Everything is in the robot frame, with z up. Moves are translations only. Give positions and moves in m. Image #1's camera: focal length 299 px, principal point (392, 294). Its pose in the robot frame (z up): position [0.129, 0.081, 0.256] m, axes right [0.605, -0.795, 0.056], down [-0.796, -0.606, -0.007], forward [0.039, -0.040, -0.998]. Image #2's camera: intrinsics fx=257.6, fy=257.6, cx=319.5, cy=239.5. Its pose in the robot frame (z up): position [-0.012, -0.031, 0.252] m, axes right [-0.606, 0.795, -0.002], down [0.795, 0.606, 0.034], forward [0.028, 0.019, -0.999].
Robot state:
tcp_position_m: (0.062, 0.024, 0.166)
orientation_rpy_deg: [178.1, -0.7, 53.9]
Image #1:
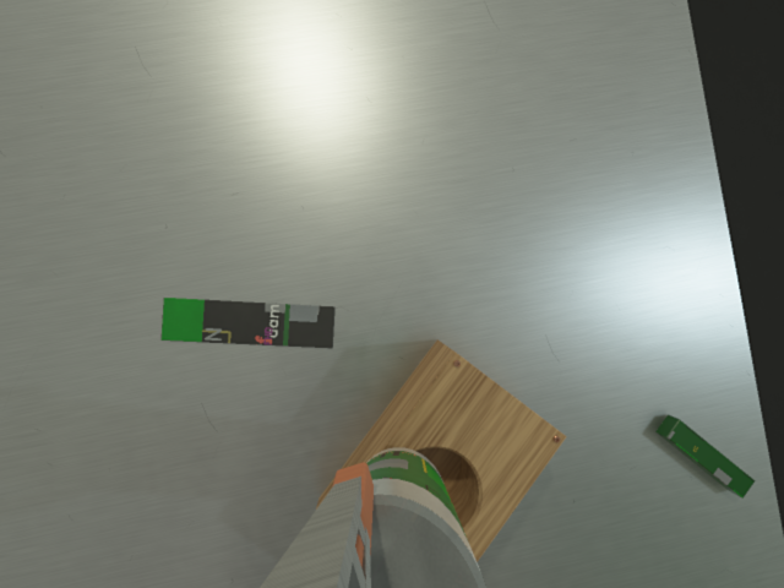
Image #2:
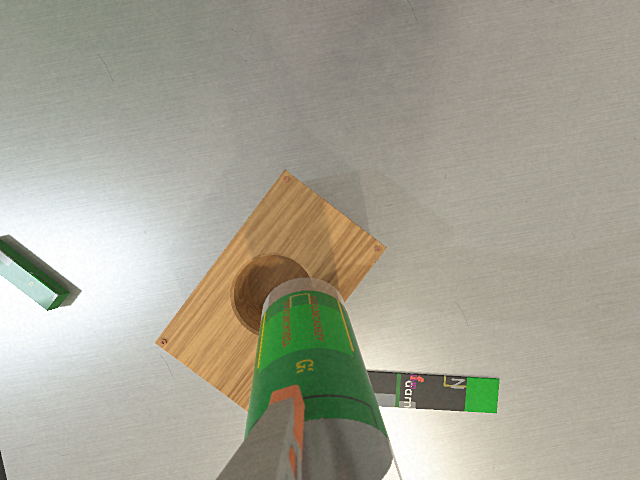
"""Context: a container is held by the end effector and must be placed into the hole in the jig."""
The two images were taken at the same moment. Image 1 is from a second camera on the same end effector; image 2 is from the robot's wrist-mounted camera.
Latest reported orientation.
[178.1, -0.7, 53.9]
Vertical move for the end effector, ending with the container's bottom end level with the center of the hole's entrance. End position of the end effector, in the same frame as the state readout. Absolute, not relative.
(0.062, 0.024, 0.153)
